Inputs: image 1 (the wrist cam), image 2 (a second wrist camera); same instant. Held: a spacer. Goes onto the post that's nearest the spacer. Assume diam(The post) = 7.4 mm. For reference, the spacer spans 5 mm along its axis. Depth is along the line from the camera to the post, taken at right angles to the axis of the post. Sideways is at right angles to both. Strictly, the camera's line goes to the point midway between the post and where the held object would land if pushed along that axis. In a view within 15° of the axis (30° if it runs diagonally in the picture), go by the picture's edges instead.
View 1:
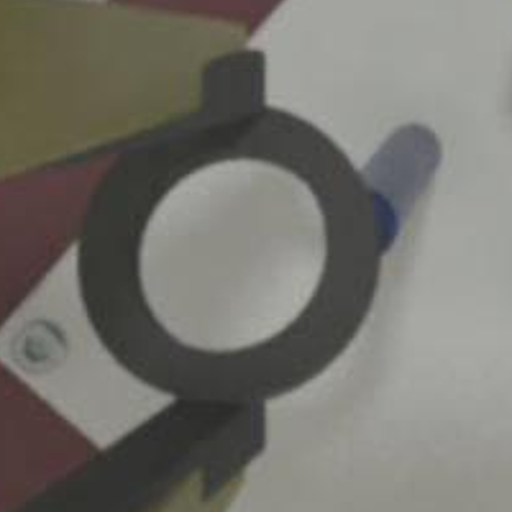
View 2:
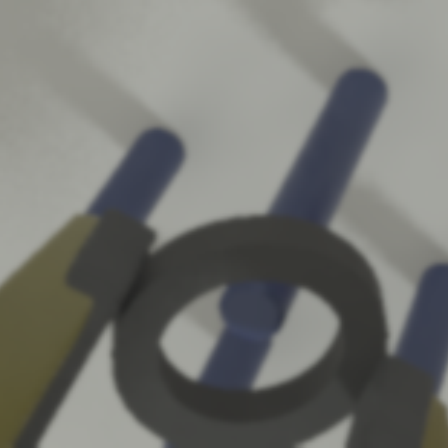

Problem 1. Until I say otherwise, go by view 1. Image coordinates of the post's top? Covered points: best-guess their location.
(359, 226)
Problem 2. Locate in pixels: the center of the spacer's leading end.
(236, 256)
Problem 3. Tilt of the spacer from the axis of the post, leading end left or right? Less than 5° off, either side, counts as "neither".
neither
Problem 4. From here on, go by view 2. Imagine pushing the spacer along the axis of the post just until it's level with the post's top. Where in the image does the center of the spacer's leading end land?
(285, 248)
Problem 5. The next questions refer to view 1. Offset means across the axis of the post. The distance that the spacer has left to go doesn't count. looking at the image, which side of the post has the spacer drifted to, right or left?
left
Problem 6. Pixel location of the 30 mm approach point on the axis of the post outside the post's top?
(309, 297)
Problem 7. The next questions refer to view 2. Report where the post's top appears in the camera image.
(250, 314)
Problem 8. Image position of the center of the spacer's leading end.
(249, 320)
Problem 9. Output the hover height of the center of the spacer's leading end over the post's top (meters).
0.0132 m
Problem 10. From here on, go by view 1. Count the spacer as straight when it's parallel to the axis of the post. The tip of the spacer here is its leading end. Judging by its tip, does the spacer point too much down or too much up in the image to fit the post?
down
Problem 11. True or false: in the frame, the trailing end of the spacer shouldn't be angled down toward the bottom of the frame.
False
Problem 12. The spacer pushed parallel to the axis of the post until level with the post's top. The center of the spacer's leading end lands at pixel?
(264, 228)
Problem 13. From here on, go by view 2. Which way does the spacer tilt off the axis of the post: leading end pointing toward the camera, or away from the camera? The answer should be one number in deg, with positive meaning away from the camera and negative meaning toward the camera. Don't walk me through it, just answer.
0
